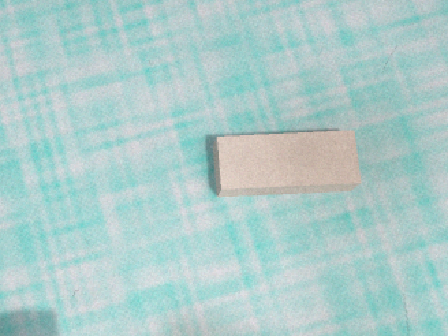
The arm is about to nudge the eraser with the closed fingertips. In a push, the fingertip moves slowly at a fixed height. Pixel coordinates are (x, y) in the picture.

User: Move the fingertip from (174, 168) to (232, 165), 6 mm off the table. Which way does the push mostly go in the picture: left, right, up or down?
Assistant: right

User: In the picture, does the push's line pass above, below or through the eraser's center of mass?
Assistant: Through it

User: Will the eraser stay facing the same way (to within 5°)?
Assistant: Yes.
